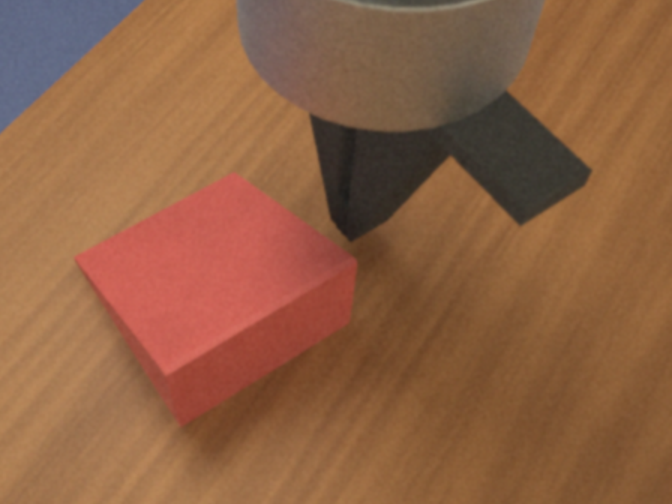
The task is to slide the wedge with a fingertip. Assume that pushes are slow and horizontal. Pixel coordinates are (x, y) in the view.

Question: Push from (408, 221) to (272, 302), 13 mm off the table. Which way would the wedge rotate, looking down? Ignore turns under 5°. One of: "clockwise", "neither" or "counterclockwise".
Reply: clockwise
